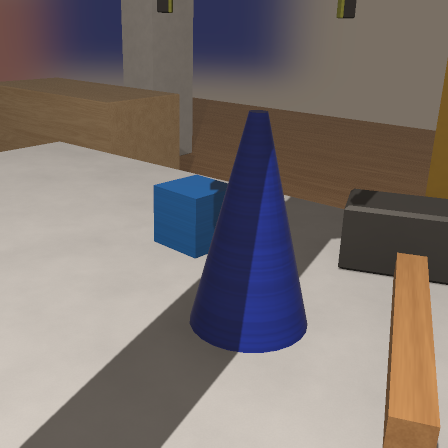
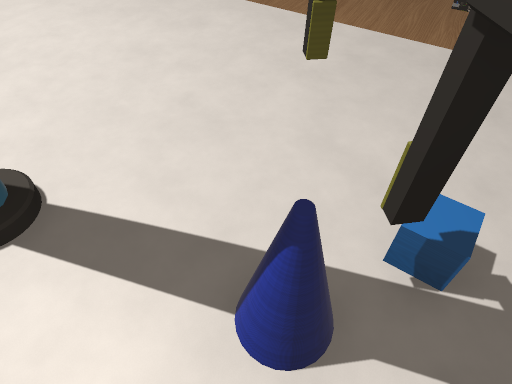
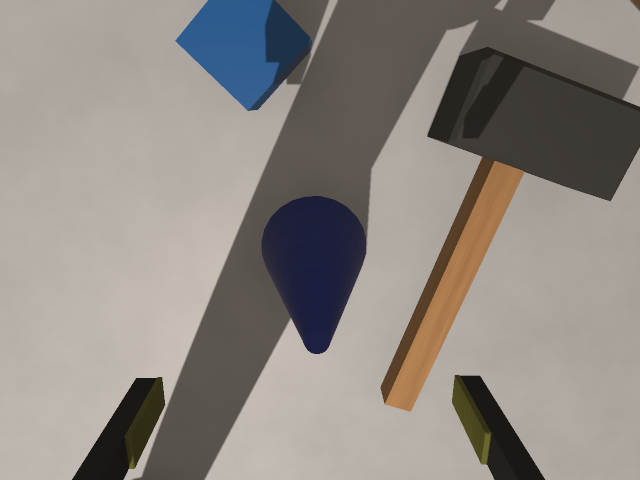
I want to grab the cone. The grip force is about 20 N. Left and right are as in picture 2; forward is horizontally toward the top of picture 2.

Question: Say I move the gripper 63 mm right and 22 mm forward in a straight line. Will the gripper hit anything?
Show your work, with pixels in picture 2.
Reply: Path of the gripper's tip: (347, 116) to (479, 88)
Height above the table: 189 mm to 189 mm
Nothing is in the way.
Answer: No.
